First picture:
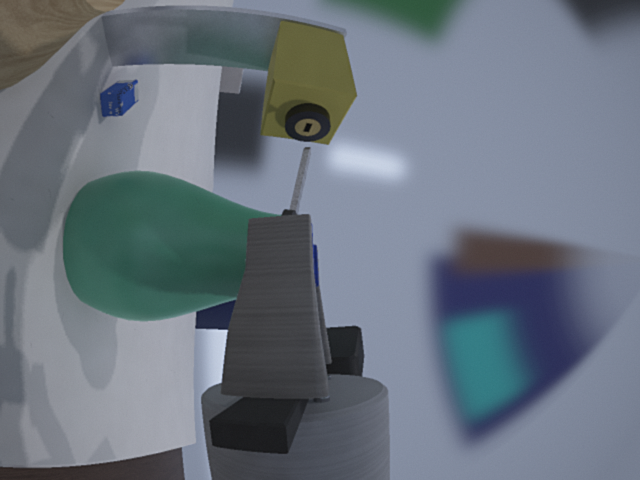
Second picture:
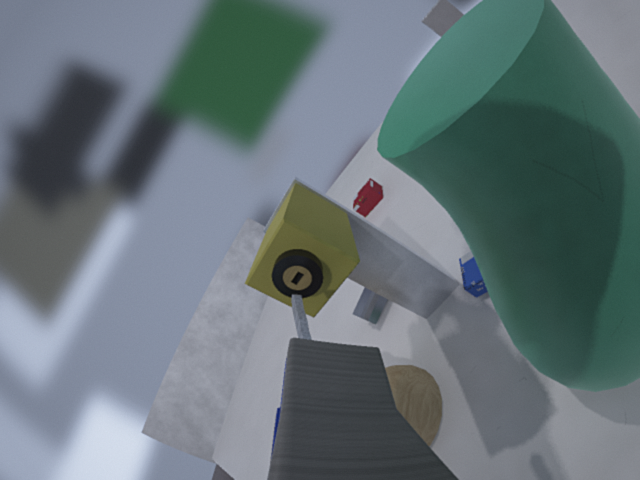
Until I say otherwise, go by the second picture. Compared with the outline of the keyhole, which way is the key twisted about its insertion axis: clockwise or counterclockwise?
It's twisted counterclockwise.

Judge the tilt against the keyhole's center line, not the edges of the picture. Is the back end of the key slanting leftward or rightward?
It slants rightward.
